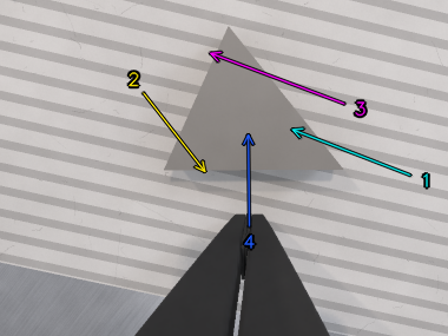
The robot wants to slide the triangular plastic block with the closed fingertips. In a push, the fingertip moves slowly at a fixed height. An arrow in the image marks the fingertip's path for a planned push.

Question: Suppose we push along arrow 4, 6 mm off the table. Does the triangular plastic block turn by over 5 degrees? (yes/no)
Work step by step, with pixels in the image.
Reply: The push goes from (249, 226) to (248, 134).
In the image, it goes mostly up.
The center of mass is at (246, 120).
The push's line passes through the center of mass.
Pushing up, through the center of mass, slides it with almost no turn.
Answer: no
